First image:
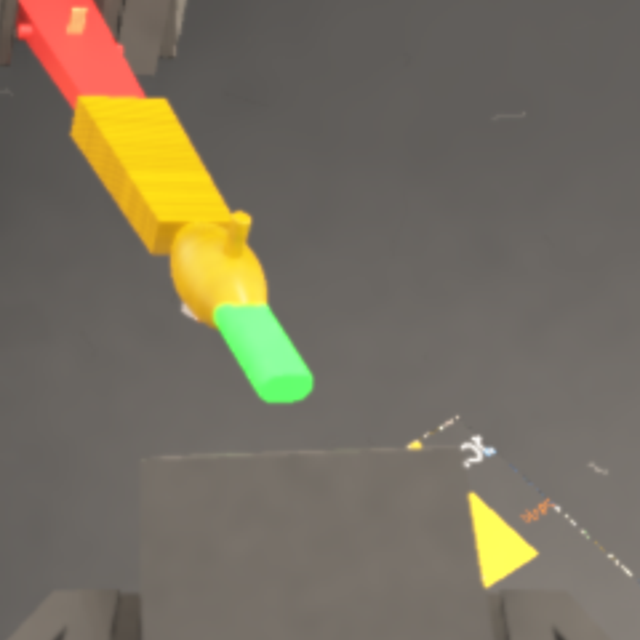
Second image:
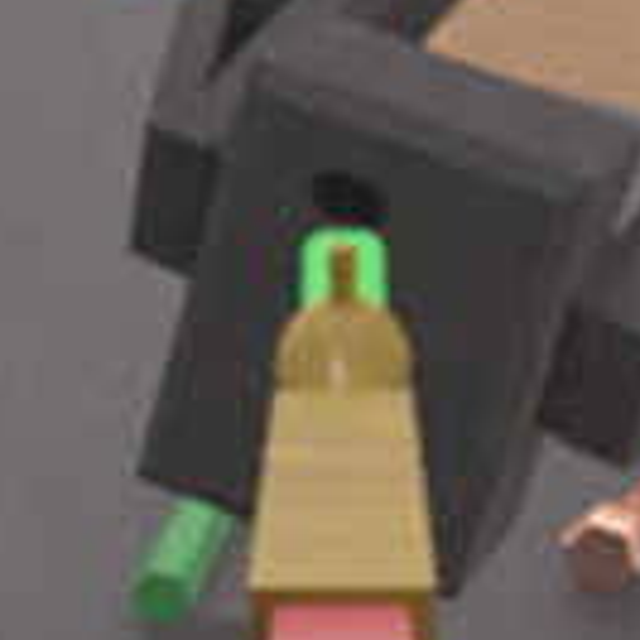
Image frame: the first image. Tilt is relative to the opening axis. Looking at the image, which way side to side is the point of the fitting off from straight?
Right
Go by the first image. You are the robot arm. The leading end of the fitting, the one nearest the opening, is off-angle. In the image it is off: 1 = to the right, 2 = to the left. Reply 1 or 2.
1
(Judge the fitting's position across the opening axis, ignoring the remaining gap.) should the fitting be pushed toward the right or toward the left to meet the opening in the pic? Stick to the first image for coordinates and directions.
toward the right
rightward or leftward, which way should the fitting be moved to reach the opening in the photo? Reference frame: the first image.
rightward
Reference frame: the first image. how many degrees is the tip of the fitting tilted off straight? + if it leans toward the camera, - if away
+5°
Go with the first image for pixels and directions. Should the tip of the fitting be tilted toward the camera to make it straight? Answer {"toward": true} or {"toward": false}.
{"toward": false}
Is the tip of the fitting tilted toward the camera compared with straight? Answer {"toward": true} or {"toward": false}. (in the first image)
{"toward": true}
